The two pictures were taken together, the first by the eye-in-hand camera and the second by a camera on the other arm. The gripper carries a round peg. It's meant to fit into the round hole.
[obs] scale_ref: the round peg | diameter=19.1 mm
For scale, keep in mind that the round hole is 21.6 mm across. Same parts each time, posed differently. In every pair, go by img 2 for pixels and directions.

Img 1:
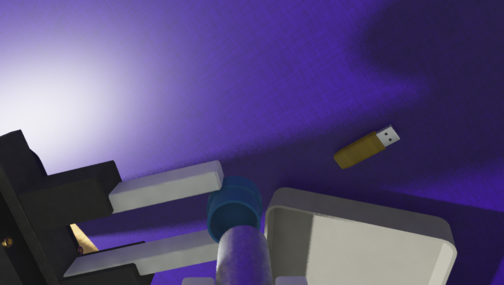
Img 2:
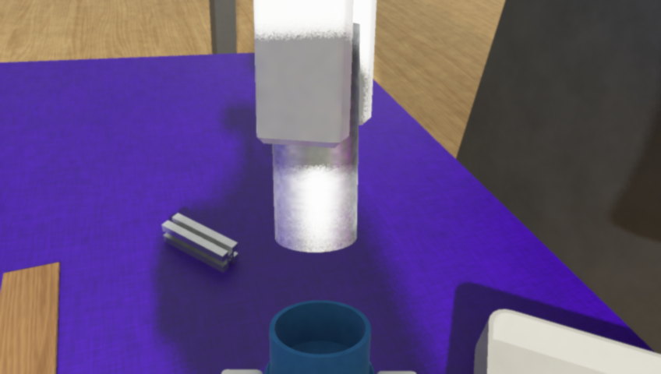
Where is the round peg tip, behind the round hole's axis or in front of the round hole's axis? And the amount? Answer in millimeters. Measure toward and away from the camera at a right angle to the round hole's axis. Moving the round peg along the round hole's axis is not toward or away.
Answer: Behind, 4.8 mm
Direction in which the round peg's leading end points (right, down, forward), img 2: [0.00, 0.97, 0.26]

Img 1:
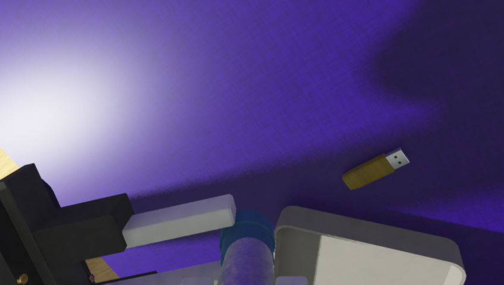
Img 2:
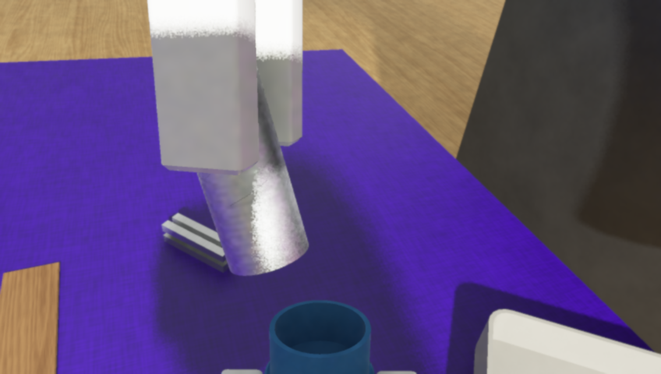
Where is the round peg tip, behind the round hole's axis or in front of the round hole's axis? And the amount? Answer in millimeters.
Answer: Behind, 4.2 mm
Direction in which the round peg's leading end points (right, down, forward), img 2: [0.25, 0.94, 0.24]

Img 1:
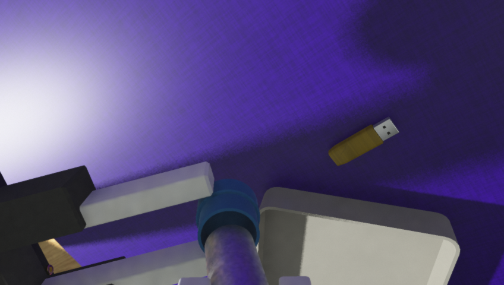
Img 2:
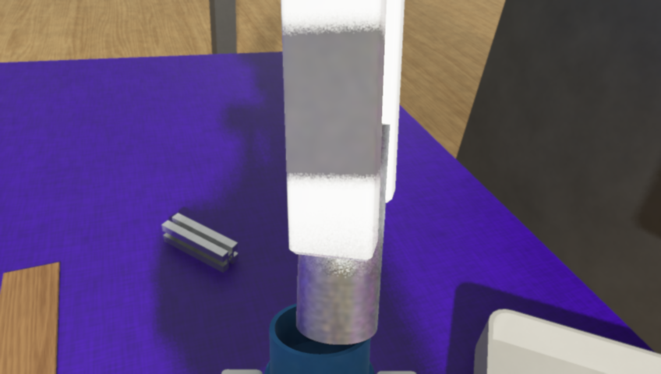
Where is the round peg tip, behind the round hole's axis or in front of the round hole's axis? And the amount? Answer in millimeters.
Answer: In front, 0.8 mm
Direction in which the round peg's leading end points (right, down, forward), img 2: [-0.04, 0.98, 0.17]

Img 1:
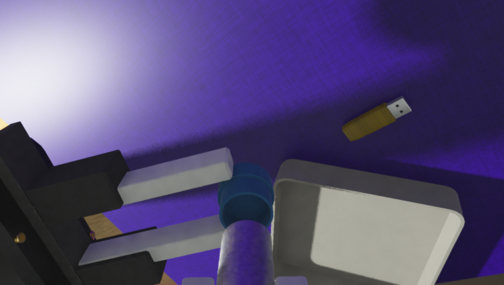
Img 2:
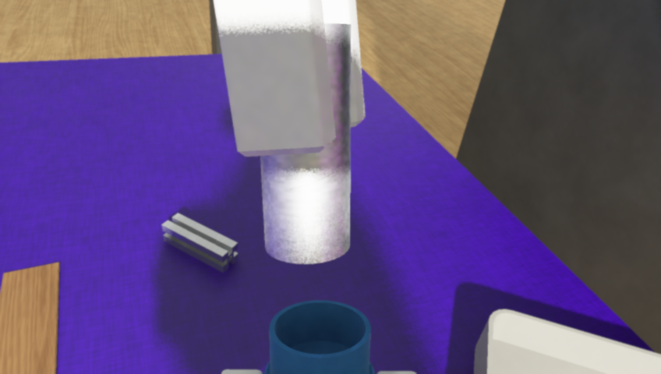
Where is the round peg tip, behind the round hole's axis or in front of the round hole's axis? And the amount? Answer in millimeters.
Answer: Behind, 0.8 mm
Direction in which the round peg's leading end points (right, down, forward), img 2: [0.01, 0.95, 0.30]

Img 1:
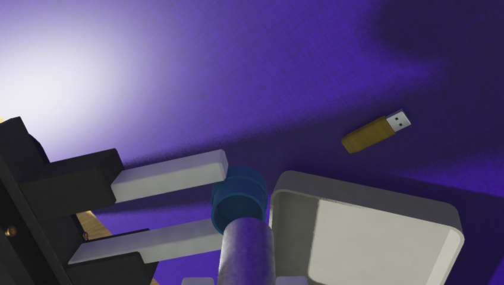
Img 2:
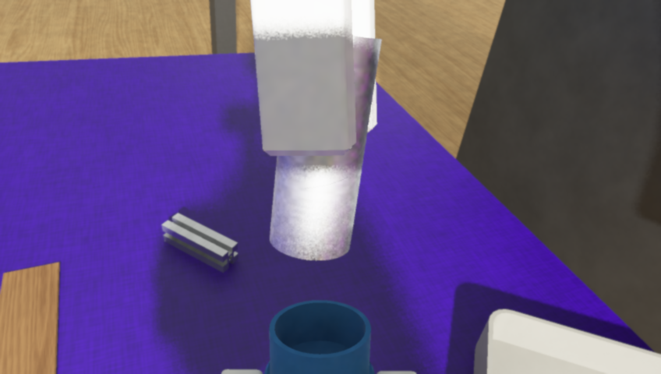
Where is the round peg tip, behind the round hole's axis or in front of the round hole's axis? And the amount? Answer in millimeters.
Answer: Behind, 5.4 mm
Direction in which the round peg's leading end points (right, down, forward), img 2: [-0.12, 0.94, 0.32]

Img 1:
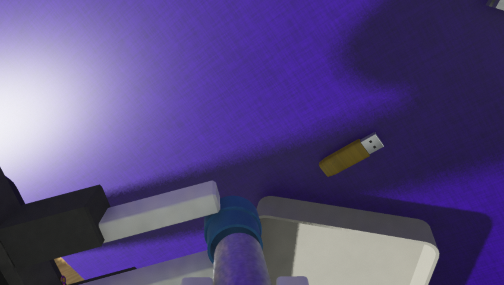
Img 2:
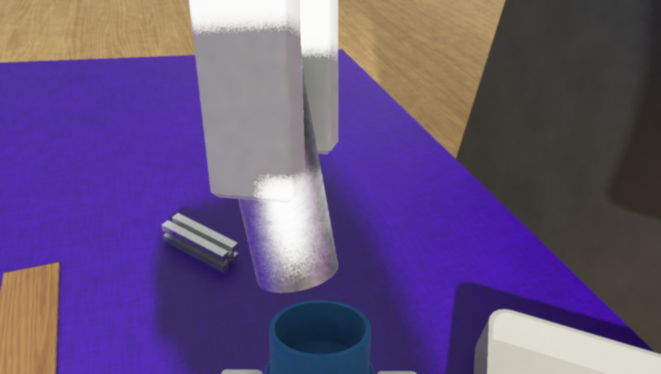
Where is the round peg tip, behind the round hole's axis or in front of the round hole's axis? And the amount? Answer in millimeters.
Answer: Behind, 1.8 mm
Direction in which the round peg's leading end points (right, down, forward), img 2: [0.17, 0.95, 0.26]
